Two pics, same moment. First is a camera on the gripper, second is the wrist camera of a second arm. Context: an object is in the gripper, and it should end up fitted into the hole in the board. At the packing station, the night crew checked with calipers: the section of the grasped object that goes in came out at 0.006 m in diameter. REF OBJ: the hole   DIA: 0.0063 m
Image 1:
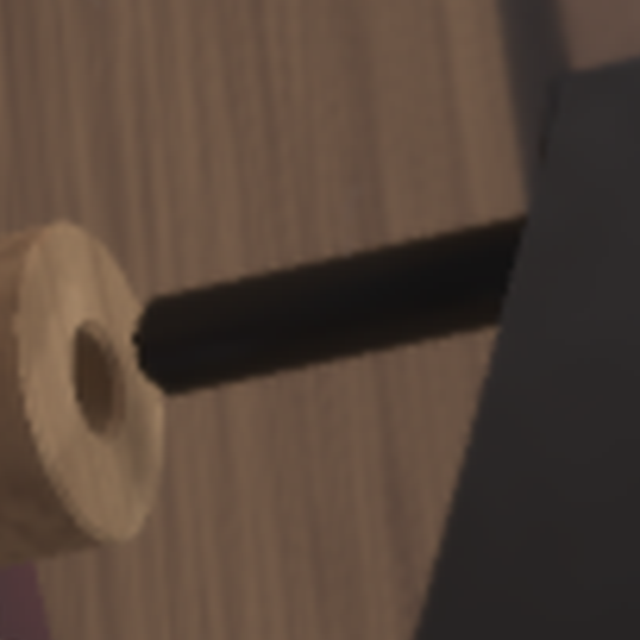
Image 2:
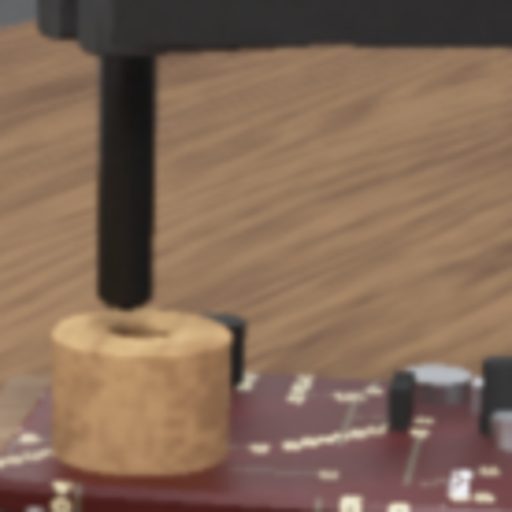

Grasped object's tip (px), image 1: [147, 350]
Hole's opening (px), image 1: [98, 380]
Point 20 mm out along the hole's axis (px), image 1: [421, 310]
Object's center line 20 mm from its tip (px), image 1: [469, 279]
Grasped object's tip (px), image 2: [124, 306]
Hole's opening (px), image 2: [141, 330]
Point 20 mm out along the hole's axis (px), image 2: [144, 136]
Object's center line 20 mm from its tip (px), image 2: [127, 111]
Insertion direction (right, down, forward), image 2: [-0.02, 0.90, 0.43]
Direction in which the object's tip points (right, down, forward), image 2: [-0.02, 0.90, 0.43]
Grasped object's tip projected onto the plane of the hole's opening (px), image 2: [124, 331]
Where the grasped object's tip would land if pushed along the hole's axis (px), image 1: [105, 359]
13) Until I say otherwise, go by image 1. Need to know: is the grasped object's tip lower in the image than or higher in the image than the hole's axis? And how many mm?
Higher, 1 mm
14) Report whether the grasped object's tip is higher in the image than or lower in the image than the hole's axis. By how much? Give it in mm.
Higher, 1 mm
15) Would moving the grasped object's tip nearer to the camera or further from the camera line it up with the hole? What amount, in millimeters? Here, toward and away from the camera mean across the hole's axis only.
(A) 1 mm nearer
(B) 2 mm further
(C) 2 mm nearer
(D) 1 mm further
C
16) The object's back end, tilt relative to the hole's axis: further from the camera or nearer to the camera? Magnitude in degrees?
0°
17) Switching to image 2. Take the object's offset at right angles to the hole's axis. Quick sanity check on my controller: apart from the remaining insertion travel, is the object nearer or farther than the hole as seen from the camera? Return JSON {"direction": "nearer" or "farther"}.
{"direction": "nearer"}
